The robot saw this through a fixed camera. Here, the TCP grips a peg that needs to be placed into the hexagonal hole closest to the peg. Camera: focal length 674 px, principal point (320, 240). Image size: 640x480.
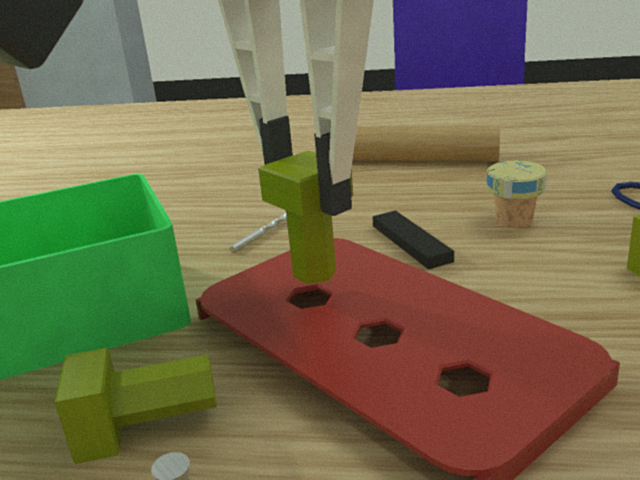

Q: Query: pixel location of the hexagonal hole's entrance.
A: (309, 296)
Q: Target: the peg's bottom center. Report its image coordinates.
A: (314, 273)
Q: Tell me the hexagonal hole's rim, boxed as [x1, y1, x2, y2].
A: [288, 285, 330, 307]
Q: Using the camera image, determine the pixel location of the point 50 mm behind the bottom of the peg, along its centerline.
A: (305, 180)
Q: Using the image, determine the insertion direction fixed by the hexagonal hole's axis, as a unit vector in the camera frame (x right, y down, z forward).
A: [0.08, 0.90, 0.43]
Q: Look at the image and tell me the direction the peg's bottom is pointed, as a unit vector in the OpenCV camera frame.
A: [0.08, 0.90, 0.43]
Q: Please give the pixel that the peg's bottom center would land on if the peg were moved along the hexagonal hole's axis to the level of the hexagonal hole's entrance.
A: (316, 291)
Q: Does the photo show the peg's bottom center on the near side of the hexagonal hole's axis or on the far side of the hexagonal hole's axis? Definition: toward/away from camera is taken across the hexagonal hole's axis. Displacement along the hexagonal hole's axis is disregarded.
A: Far side
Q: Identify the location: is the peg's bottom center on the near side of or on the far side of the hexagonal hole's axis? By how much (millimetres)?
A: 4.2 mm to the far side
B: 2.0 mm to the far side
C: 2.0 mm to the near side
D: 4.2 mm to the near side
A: A
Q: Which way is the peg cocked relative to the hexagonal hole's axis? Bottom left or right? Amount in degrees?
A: 0 degrees
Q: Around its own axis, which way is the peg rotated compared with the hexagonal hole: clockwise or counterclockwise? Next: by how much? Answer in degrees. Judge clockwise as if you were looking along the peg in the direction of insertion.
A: 0 degrees
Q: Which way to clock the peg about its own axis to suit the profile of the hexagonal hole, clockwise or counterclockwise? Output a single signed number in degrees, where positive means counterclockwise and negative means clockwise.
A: 0
